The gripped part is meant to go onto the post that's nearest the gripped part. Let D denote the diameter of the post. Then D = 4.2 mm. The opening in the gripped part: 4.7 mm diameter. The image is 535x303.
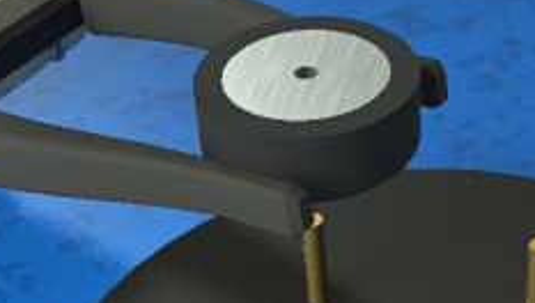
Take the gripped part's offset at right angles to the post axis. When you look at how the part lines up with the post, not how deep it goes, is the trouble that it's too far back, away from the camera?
Yes
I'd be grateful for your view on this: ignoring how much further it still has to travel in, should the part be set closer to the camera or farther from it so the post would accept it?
closer
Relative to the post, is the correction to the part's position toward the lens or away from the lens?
Toward the lens
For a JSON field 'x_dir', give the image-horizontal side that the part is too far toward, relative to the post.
right
